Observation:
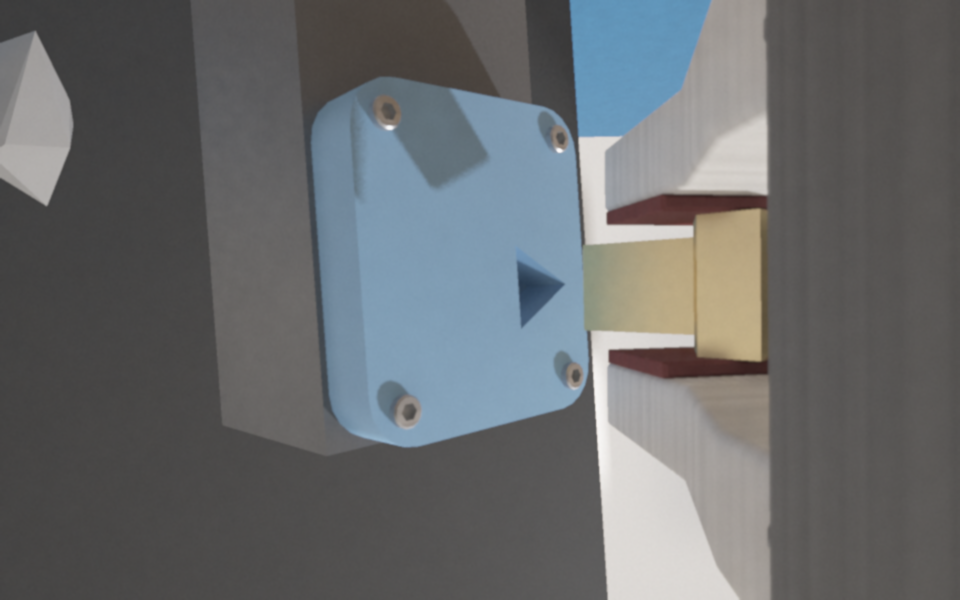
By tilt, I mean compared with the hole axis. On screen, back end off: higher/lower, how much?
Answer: Lower, 2°
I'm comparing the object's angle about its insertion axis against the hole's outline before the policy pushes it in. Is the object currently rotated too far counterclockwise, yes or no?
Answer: No.
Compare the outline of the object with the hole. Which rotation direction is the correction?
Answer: Counterclockwise
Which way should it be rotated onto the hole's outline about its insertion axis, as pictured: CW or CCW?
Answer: CCW
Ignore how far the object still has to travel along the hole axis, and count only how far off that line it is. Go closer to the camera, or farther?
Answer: Closer.
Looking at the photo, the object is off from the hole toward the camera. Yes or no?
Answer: No
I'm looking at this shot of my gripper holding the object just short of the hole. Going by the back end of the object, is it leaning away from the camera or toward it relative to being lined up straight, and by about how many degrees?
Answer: Away from the camera, 2°
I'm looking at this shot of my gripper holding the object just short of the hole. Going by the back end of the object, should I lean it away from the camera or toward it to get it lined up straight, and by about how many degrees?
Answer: Toward the camera, 2°
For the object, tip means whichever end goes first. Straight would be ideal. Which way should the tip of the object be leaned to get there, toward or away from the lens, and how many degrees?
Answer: Away from the lens, 2°
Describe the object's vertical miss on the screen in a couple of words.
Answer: Too far down
